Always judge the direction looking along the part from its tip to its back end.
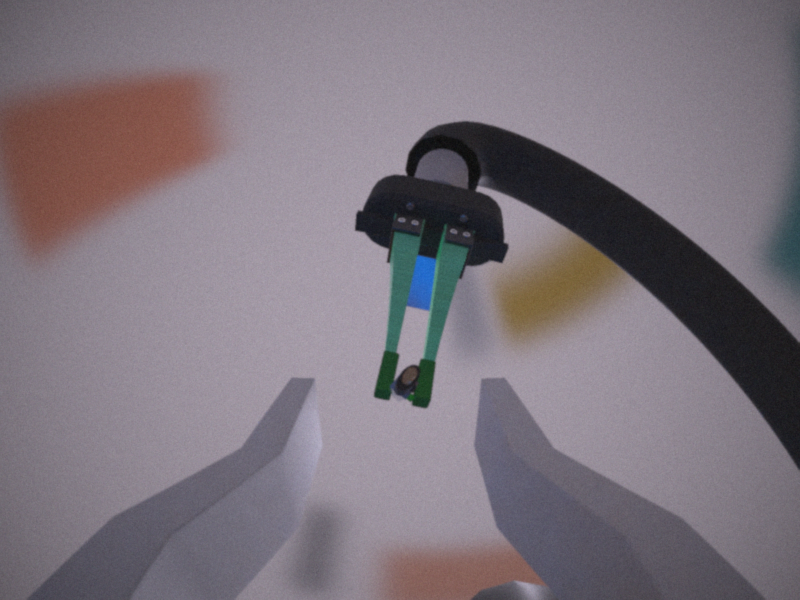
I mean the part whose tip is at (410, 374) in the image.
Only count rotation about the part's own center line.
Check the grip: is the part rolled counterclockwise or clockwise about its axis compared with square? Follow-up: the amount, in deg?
clockwise, 27 degrees
